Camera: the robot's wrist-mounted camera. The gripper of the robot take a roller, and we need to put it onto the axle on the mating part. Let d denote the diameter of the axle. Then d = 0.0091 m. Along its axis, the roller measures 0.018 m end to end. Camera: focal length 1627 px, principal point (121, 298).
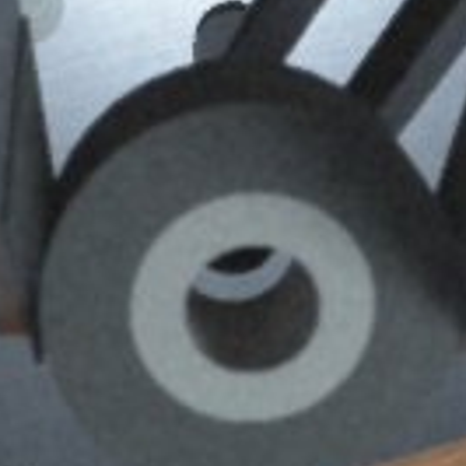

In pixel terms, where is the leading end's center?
(233, 242)

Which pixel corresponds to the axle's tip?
(233, 230)

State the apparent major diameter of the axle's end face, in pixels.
95 px

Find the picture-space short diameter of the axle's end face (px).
90 px

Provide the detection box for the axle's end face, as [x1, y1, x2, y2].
[186, 185, 280, 275]

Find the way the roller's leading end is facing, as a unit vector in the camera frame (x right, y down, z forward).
[-0.02, -0.35, 0.94]

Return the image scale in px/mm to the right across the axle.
10.5

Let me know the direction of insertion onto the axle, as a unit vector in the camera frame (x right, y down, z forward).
[0.06, -0.34, 0.94]

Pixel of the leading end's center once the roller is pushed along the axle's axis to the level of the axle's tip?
(233, 228)

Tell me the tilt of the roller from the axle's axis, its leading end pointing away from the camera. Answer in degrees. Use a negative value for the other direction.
-0.2

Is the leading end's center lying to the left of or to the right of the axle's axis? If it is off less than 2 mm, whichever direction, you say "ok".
ok

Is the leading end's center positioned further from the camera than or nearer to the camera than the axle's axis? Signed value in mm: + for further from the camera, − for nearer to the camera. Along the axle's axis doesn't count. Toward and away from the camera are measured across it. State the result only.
-0.2

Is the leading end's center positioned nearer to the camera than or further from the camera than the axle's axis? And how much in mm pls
nearer, 0.2 mm

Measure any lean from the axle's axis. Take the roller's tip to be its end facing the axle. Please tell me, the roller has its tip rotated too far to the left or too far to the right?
Too far to the left.

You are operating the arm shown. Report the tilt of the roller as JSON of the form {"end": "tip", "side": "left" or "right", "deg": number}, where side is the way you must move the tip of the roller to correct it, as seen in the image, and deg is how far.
{"end": "tip", "side": "right", "deg": 5.0}
